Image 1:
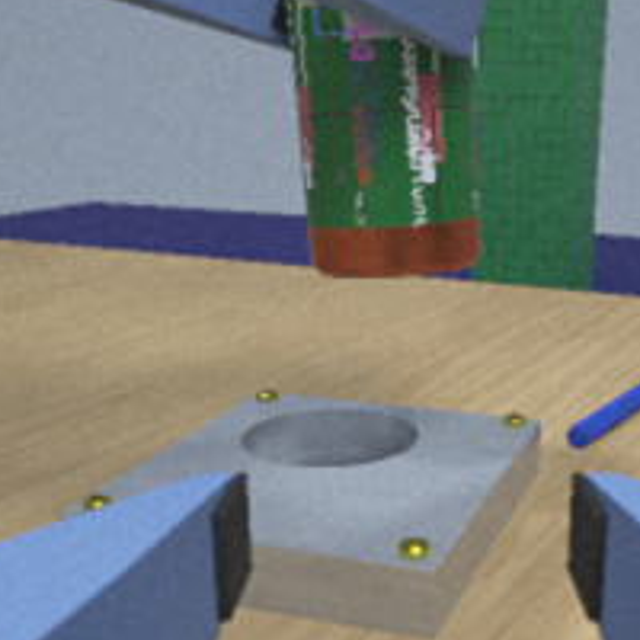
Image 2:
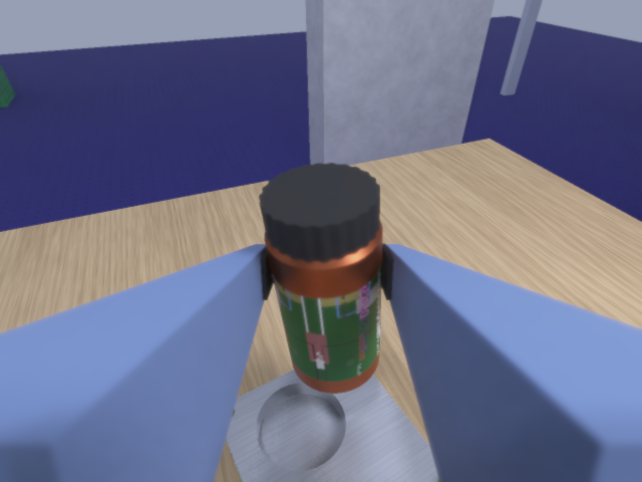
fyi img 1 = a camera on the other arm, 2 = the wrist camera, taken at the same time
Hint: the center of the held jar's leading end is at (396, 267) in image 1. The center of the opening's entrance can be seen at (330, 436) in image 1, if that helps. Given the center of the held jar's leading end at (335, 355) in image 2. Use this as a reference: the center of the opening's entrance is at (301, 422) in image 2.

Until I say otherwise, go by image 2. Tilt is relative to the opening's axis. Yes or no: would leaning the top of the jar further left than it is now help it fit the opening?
no

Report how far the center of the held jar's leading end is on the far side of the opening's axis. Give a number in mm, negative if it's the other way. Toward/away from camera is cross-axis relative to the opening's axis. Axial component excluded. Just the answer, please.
7.6

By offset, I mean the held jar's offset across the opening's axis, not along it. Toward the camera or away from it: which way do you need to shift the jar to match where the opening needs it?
Toward

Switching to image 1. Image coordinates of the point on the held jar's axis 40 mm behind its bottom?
(383, 71)

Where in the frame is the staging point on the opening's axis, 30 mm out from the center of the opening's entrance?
(325, 312)

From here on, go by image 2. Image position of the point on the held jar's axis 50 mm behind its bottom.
(327, 269)

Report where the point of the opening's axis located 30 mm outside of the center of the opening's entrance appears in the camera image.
(298, 388)

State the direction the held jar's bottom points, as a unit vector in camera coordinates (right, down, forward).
[0.07, 0.77, 0.64]

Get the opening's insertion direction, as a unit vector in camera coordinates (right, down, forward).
[0.00, 0.77, 0.63]

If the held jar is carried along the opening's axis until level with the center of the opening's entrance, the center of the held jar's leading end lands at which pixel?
(334, 406)

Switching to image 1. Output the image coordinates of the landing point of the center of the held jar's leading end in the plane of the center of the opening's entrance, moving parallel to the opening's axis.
(399, 445)

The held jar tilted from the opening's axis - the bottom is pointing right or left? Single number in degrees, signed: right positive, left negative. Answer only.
3

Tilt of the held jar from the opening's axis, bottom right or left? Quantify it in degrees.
Right, 3°
